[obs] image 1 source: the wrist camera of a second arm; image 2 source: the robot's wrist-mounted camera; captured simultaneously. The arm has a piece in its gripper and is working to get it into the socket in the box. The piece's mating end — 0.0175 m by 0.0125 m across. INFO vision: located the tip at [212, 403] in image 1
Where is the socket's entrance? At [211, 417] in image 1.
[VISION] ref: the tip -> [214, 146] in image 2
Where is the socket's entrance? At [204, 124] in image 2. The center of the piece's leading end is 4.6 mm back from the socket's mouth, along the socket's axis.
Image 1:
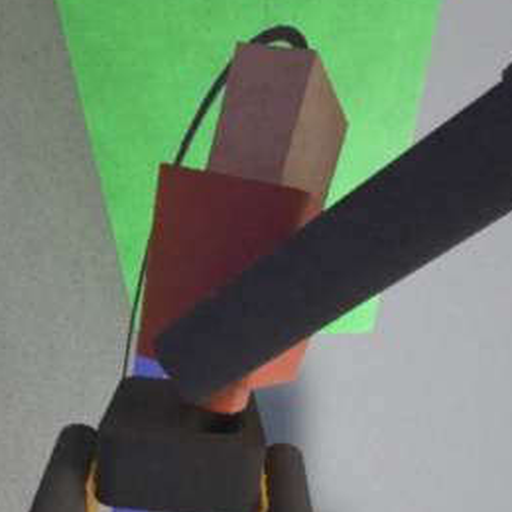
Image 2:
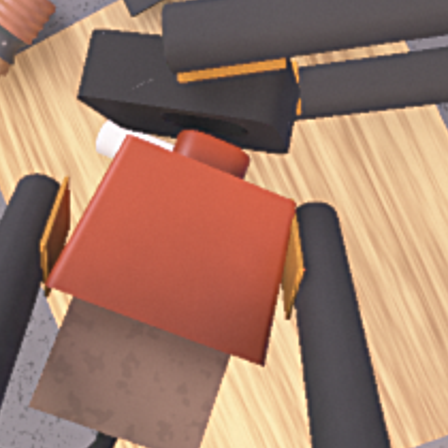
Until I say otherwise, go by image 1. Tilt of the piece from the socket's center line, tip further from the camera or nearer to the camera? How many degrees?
7° nearer
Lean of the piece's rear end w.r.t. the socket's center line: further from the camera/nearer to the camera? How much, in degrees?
7° further
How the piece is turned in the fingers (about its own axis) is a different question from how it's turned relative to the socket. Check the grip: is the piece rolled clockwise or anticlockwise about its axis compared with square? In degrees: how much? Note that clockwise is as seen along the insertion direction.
9° clockwise
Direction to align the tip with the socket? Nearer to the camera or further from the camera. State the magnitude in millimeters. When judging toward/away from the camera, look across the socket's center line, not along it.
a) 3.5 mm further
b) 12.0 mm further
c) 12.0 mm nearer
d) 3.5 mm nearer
a
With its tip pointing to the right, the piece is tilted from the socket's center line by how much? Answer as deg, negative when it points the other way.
-9
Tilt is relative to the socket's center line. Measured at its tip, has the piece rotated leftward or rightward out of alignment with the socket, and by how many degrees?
Leftward, 9°
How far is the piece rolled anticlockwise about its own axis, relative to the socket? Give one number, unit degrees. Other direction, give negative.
-24
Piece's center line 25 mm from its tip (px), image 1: [243, 290]
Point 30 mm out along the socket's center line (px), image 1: [226, 284]
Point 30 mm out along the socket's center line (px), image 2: [177, 252]
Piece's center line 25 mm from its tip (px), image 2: [177, 248]
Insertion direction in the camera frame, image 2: [0.20, -0.98, 0.09]
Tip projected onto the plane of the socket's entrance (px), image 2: [218, 127]
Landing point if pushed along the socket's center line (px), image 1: [210, 422]
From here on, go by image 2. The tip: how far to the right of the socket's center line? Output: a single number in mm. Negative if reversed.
3.4
